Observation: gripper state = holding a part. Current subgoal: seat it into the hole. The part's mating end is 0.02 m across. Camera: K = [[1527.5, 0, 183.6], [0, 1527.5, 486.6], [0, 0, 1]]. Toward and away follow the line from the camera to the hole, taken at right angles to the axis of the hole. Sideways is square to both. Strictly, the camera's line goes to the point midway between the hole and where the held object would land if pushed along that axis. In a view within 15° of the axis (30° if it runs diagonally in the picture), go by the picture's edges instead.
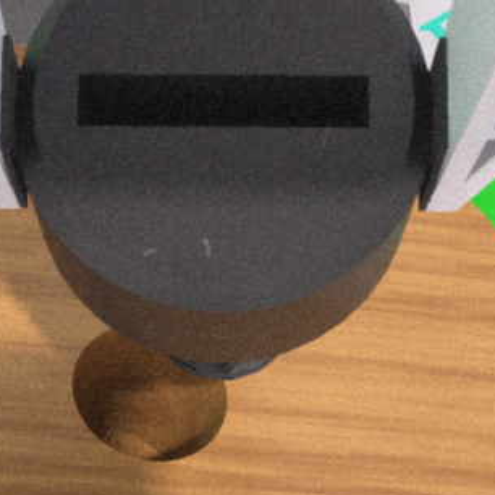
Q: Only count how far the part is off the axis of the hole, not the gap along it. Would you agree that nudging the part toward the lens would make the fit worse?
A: No

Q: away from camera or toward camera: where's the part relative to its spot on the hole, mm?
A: away from camera, 7 mm
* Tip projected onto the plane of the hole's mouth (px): [196, 361]

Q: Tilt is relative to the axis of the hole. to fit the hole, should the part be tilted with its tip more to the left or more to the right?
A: left

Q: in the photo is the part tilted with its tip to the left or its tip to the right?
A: right
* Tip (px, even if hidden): [221, 308]
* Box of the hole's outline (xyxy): [72, 323, 227, 461]
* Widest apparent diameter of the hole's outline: 159 px
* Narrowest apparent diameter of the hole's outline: 133 px

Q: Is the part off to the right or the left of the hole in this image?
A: The right

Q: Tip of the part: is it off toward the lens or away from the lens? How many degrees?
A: Away from the lens, 20.7°

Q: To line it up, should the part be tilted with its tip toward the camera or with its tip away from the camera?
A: Tilt it 20.7° with its tip toward the camera.
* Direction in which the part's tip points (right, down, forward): [0.02, 0.18, 0.98]
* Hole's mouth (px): [150, 391]
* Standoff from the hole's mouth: 13 mm
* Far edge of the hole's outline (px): [177, 331]
